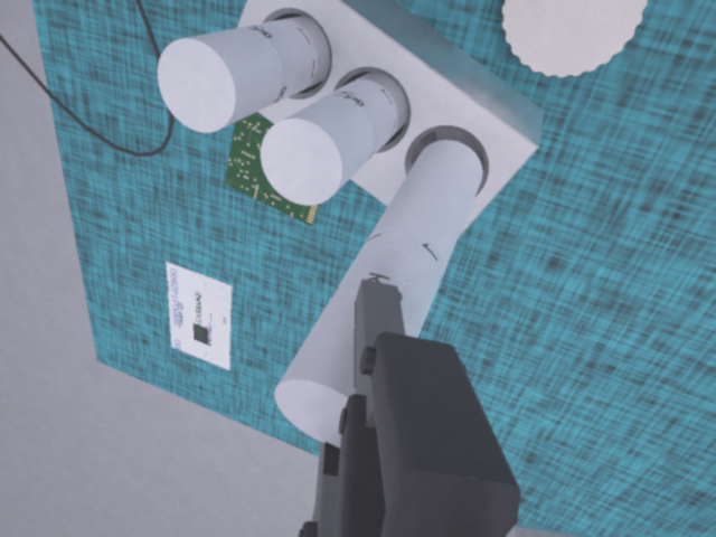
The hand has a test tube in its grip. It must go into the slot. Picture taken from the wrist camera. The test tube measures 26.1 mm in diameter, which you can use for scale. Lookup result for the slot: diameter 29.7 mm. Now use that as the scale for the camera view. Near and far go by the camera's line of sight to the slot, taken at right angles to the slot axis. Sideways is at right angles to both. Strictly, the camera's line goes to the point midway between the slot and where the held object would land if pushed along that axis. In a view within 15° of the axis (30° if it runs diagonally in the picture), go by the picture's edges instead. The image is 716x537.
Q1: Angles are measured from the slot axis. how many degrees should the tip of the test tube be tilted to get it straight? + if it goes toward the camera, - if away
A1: -11°
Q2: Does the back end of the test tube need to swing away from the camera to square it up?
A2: No
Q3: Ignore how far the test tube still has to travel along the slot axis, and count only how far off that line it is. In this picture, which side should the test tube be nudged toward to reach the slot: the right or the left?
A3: It should be nudged toward the left.
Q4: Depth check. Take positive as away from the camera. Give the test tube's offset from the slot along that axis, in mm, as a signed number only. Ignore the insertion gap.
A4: -1.0
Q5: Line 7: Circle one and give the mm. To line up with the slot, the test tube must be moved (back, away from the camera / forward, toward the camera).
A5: Back, away from the camera, 1.0 mm
